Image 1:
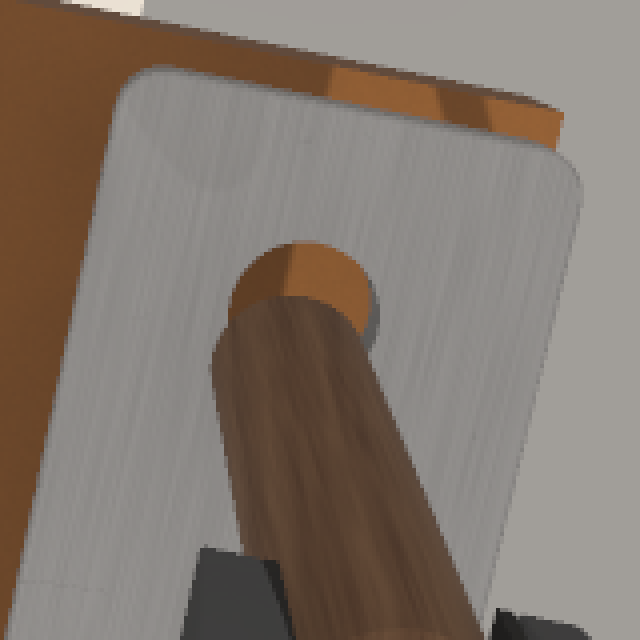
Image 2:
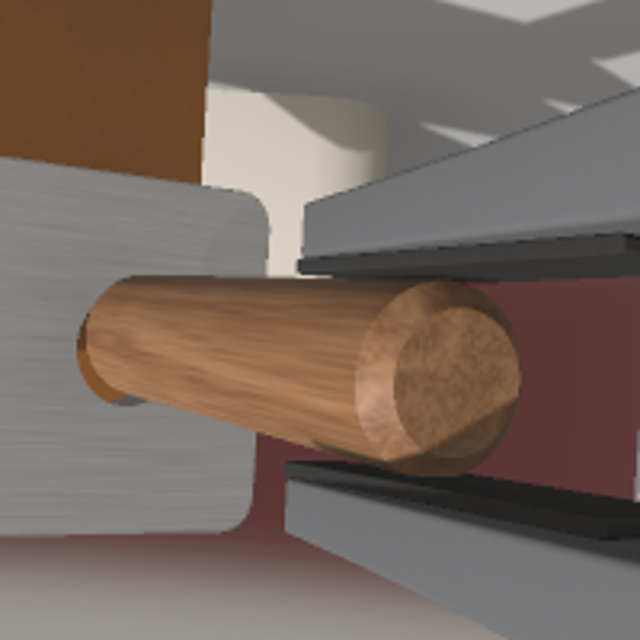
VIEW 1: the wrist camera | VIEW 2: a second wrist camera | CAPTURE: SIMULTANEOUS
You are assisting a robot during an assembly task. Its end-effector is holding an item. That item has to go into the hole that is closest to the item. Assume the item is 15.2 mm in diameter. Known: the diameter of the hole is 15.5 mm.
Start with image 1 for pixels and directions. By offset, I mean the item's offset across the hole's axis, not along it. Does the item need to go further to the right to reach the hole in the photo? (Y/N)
Y

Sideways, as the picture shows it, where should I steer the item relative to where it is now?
Further right

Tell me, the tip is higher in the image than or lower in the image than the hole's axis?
Lower

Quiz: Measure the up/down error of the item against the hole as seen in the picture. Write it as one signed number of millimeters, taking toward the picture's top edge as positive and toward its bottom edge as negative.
-3 mm

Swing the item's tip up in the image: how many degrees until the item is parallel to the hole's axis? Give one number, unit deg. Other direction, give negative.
-7.6
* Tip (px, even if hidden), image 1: [286, 361]
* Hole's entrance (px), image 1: [303, 316]
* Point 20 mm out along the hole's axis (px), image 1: [326, 365]
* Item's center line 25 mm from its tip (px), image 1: [319, 472]
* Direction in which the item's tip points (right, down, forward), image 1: [0.03, -0.23, 0.97]
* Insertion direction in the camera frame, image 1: [0.05, -0.10, 0.99]
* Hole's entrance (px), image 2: [128, 348]
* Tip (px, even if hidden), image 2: [137, 334]
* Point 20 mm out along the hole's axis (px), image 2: [208, 353]
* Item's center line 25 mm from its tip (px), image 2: [222, 347]
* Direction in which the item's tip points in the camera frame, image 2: [-0.35, -0.08, 0.93]
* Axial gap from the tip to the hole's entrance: 8 mm
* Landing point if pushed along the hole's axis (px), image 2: [108, 333]
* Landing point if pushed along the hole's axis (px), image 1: [279, 342]
